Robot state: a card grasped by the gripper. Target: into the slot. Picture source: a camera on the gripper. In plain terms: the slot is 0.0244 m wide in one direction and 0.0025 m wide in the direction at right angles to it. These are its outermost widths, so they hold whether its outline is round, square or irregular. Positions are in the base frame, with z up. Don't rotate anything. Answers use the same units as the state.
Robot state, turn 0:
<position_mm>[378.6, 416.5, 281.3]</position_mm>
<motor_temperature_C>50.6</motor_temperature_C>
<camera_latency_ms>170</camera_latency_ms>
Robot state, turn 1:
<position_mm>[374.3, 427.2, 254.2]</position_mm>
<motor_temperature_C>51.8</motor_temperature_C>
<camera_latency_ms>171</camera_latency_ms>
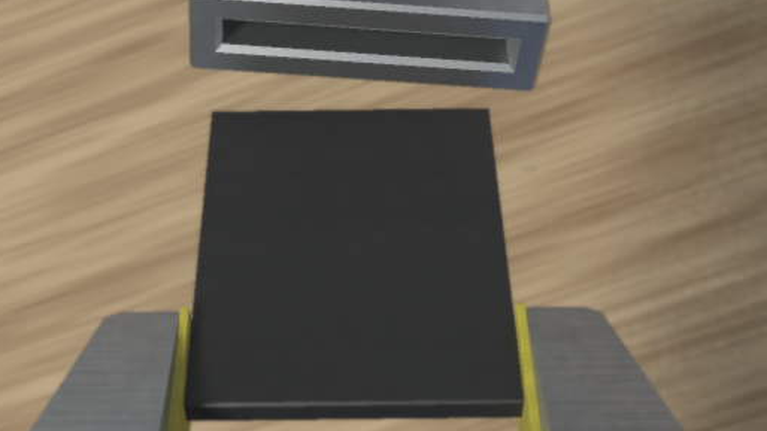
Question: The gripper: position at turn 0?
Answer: [378.6, 416.5, 281.3]
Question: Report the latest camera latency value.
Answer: 171 ms
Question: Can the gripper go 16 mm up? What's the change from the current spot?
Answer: [0.0, 0.0, 16.0]
